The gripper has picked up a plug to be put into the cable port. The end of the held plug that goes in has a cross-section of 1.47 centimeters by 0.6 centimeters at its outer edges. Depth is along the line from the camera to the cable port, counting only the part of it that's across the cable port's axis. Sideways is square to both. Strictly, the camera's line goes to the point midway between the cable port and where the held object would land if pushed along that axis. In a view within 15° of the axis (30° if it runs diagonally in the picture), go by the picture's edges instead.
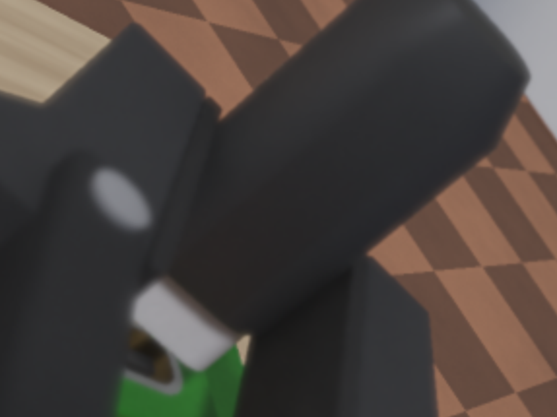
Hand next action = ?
Twist the plug 29° counterclockwise, as seen from its back end. Then guide it straight in.

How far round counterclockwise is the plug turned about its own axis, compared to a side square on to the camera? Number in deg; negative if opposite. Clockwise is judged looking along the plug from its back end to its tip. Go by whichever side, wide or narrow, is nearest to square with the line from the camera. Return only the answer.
16
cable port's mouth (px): (114, 341)
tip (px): (147, 312)
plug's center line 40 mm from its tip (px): (478, 30)
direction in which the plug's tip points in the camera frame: [-0.75, 0.58, 0.32]
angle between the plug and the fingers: 90°
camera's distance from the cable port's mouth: 13.8 cm
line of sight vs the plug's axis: 62°
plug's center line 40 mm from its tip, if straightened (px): (484, 37)
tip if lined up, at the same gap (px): (148, 313)
